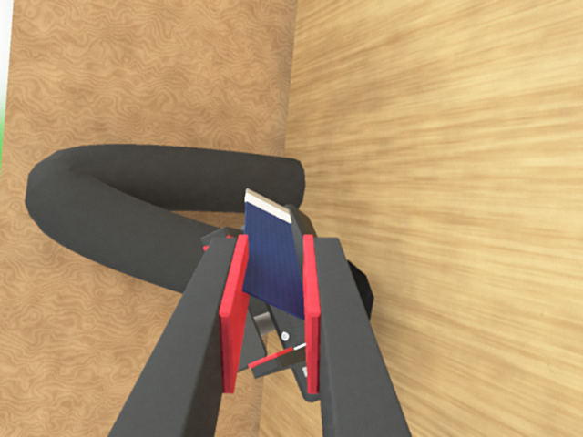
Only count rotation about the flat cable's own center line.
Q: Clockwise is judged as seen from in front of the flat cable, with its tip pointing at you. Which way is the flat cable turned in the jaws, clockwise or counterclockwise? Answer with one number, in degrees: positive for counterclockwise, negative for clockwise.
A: 30

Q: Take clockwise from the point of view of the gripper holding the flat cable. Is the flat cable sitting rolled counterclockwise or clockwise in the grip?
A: clockwise

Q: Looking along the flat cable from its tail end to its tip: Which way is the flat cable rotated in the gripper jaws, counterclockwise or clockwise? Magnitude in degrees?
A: clockwise, 30°

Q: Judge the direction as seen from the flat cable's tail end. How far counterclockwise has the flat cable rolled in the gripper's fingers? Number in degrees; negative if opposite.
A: -30
